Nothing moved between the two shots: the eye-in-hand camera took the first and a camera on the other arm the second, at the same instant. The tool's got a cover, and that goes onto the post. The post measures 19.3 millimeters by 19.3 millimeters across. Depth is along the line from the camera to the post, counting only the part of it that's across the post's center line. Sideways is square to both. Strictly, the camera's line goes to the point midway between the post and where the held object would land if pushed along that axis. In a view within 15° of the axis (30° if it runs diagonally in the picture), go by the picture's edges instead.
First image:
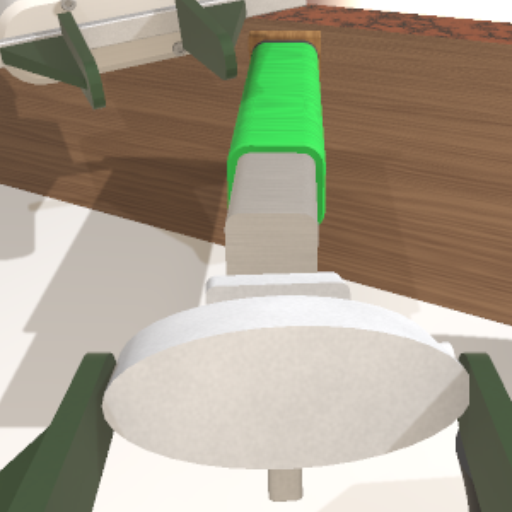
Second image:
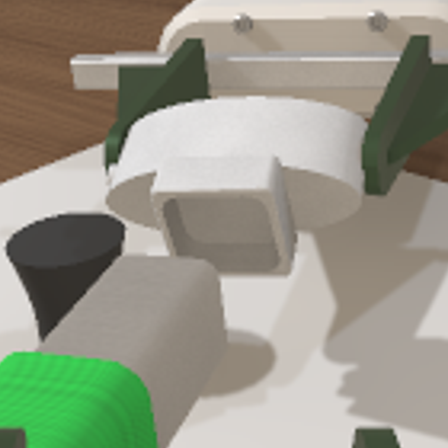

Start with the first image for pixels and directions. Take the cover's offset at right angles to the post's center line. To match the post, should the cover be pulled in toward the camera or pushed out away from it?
Pulled in

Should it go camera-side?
Yes.

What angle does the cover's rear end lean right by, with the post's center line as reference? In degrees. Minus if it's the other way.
5

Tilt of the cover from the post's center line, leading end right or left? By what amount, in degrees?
left, 5°

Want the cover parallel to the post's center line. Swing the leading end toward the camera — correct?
yes

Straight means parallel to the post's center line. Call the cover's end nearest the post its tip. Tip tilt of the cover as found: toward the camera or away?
As found, the tip is tilted 20° away from the camera.
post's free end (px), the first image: (271, 255)
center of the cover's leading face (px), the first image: (274, 341)
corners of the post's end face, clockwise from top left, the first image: (224, 213), (318, 213), (317, 295), (226, 295)
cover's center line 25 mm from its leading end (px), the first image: (288, 387)
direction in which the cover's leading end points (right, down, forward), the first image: [-0.10, -0.02, 1.00]
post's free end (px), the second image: (170, 307)
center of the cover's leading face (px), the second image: (221, 235)
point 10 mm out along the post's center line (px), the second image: (191, 278)
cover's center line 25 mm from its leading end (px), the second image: (242, 148)
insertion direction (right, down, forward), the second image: [-0.36, 0.37, -0.86]
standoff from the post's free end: 29 mm
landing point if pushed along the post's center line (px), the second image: (163, 312)
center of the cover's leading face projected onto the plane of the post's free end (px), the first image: (278, 260)
